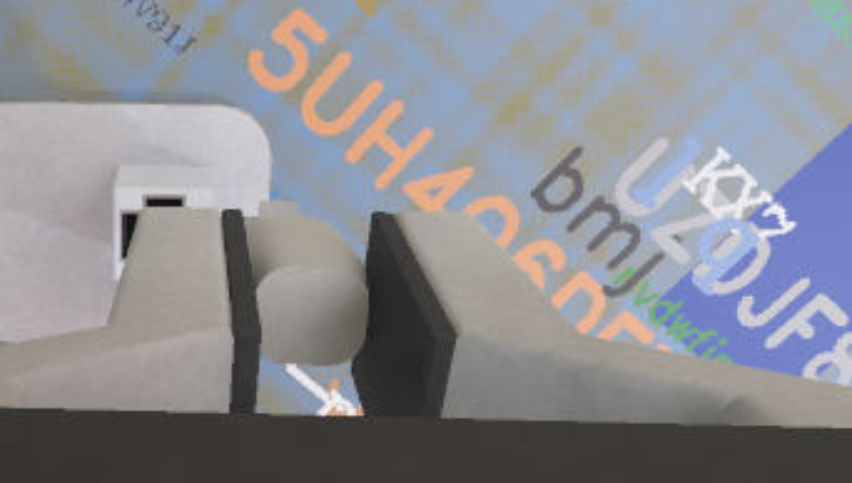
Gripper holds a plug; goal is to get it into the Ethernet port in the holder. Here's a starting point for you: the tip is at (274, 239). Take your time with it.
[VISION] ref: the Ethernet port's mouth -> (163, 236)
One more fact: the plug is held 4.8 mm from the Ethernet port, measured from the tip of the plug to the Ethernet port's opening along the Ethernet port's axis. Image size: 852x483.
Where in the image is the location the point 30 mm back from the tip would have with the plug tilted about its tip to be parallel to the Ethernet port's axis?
(303, 303)

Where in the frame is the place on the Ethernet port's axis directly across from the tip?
(163, 244)

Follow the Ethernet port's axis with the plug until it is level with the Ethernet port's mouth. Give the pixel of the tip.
(271, 232)

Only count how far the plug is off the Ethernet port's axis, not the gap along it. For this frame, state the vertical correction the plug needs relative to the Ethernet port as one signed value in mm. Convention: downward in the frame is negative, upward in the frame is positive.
-0.8 mm

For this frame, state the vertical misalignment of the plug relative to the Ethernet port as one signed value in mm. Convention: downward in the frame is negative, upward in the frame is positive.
+0.8 mm

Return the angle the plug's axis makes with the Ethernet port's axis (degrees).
0.2°
